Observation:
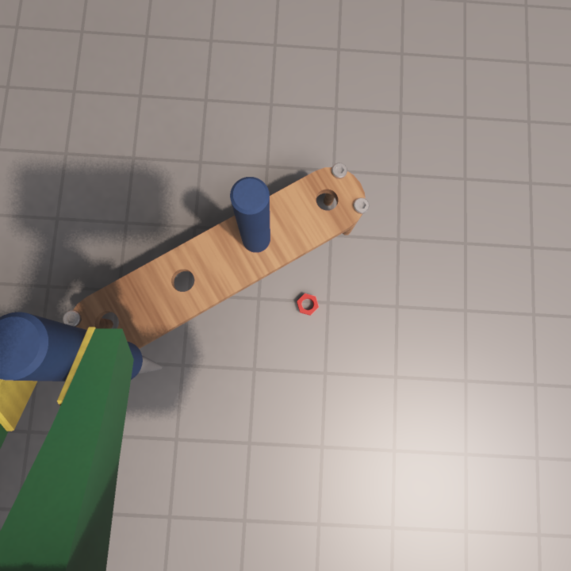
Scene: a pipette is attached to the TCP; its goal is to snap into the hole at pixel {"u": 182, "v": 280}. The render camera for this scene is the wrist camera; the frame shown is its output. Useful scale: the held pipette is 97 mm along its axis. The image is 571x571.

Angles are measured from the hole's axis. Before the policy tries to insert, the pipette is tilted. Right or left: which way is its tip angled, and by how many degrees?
Right, 2 degrees
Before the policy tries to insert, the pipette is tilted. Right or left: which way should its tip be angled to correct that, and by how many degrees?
Left, 2 degrees
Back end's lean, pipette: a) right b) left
b
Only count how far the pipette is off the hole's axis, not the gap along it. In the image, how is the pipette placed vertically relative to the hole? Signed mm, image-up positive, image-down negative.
-35.8 mm
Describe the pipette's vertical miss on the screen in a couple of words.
Too far down
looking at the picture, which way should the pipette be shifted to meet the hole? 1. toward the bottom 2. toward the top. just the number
2
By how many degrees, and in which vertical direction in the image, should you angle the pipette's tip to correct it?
4° up
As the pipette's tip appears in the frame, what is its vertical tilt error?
Tip tilted down
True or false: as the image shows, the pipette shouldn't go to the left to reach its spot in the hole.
True
